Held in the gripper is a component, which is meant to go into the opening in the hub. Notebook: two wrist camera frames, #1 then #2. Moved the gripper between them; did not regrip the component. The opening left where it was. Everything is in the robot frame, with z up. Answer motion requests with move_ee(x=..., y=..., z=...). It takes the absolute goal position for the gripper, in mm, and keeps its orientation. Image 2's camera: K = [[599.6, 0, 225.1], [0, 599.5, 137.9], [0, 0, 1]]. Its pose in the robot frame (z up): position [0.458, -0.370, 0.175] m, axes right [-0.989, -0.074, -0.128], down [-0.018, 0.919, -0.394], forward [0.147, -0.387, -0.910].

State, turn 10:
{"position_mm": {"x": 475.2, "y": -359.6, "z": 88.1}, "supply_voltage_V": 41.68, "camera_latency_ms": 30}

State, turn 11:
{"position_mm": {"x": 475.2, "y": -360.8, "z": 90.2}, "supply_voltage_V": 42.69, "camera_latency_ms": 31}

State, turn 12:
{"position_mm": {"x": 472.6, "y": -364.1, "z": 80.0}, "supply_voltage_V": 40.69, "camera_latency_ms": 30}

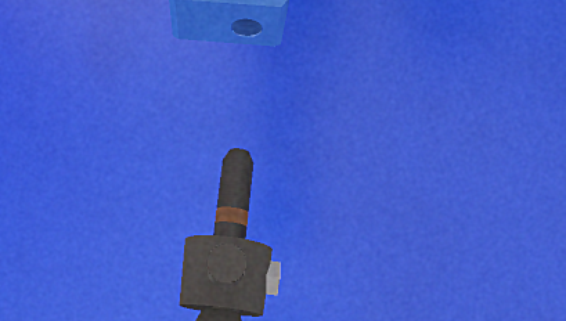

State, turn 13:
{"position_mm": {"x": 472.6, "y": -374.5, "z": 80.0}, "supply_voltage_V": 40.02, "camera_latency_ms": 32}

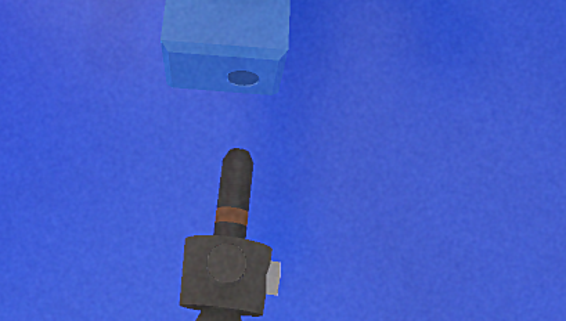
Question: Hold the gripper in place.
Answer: move_ee(x=472.6, y=-374.5, z=80.0)
